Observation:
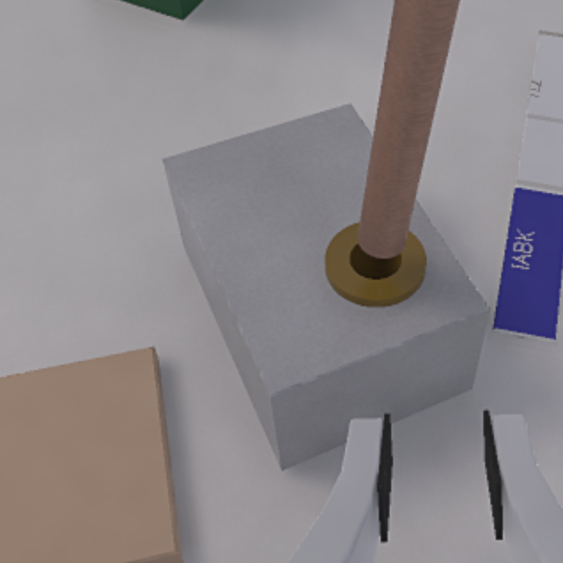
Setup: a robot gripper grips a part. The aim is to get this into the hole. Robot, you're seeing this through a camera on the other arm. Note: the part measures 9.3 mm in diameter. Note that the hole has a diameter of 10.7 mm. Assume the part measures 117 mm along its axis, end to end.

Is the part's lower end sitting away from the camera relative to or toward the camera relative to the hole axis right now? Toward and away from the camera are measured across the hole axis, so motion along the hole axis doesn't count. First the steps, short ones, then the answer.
Lower end at [381, 239], hole at [375, 258]
Gap along the axis ≈ 8.9 mm
Pushed straight in, it lands at [380, 268]
Its miss has a component of 9.3 px toward the camera
Scale that way ≈ 3.91 px/mm
Offset = 9.3 / 3.91 = 2.4 mm
Answer: toward

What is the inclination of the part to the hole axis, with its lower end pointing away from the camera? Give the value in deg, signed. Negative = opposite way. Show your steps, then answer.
If it were straight, the part would be seen about 40° from end-on
It's seen about 42° from end-on
Its rear end leans 42 - 40 = 2° away from the camera, so its lower end points toward the camera
Answer: -2

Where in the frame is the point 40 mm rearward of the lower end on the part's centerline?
[413, 72]

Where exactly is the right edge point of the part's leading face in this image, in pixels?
[405, 242]

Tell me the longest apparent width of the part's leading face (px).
48 px

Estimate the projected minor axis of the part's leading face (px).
36 px

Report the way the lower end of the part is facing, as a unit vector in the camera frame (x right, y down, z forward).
[-0.13, 0.63, 0.76]
